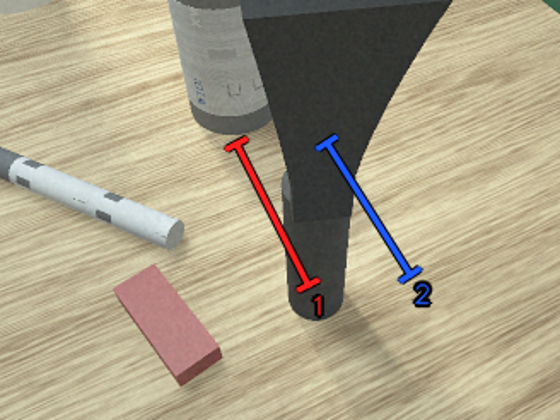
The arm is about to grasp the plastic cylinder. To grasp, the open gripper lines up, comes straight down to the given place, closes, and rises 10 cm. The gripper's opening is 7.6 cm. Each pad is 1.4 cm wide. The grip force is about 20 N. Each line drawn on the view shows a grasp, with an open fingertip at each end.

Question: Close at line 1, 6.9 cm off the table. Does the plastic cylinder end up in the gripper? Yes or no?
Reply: No
